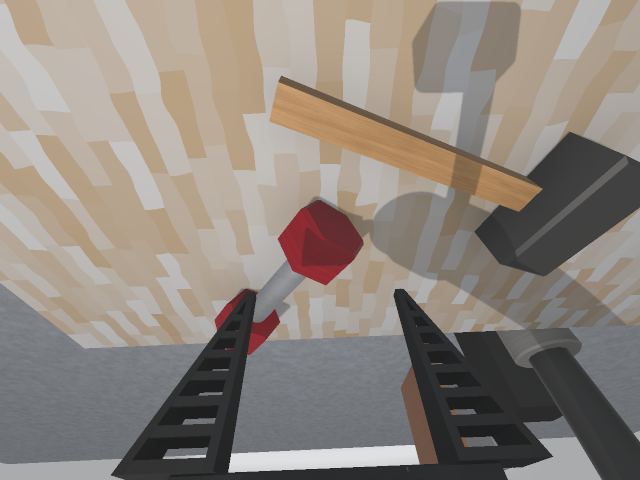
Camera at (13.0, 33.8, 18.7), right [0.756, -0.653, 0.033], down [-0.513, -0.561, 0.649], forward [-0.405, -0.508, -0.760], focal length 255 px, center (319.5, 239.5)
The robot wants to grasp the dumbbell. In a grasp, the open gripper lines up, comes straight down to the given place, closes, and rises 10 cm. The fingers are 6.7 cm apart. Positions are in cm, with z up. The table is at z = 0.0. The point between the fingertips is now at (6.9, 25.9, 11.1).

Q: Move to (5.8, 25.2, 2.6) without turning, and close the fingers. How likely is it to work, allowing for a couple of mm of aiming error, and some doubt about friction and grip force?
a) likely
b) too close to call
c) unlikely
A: c

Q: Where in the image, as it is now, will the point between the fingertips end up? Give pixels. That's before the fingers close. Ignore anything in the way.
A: (315, 214)
